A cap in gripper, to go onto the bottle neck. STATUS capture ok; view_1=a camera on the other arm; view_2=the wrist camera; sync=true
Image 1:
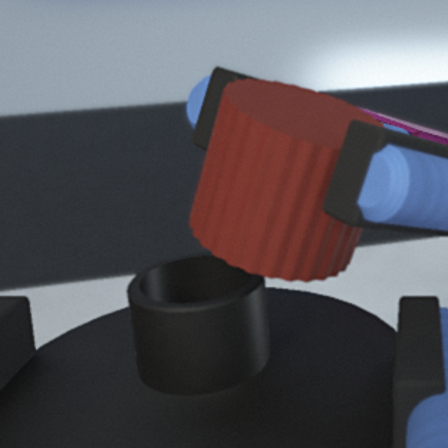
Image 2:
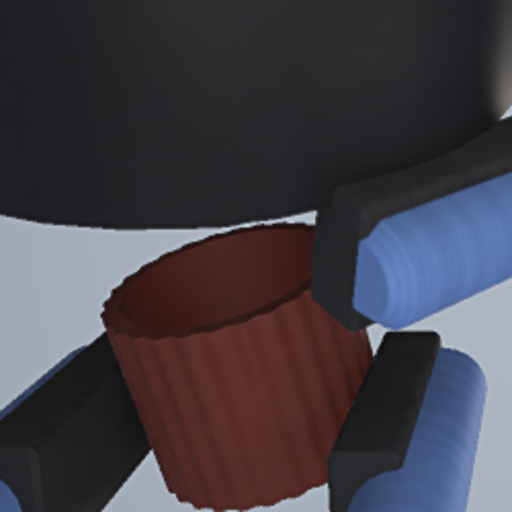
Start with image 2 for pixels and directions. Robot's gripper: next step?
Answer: Tilt the cap's back end 11° left and 16° away from the camera, pivoting on its leading end. Shift the cap 11.9 mm away from the camera. Then guide it straight on.

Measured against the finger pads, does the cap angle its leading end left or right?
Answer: left
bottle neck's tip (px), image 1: [197, 277]
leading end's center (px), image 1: [272, 236]
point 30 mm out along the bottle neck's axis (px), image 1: [176, 76]
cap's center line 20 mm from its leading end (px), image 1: [310, 117]
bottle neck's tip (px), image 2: [216, 177]
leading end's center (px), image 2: [225, 274]
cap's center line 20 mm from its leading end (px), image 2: [276, 430]
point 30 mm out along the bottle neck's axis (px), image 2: [234, 369]
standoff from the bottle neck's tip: 4.4 mm
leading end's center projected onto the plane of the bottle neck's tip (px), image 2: [222, 242]
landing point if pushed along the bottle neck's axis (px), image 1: [274, 261]

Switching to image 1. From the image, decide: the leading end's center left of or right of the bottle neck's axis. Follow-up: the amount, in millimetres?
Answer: right, 11.6 mm

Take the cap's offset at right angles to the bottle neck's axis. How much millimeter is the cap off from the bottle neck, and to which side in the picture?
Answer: 11.6 mm to the right
